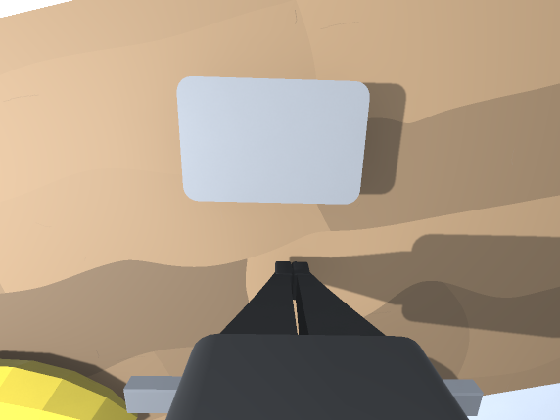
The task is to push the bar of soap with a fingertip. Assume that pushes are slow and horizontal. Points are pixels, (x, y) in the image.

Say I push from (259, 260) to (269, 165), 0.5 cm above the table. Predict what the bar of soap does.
It slides along with almost no turn.
